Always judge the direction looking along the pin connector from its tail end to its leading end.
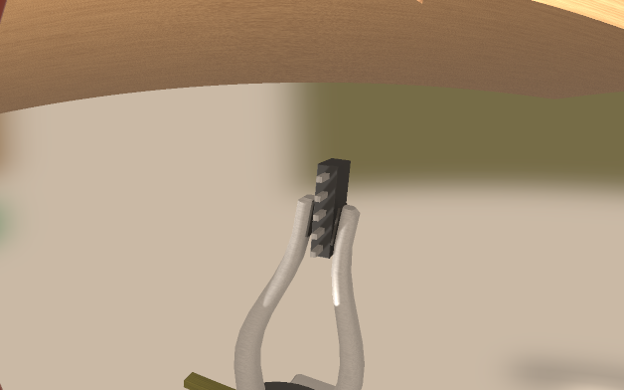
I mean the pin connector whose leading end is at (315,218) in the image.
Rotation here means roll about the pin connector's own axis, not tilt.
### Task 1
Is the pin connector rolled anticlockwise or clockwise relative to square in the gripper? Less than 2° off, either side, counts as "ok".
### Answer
clockwise
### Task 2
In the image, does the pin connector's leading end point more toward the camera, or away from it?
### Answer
toward
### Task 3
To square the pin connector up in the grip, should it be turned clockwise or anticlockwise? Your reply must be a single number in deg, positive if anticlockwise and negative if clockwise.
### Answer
7
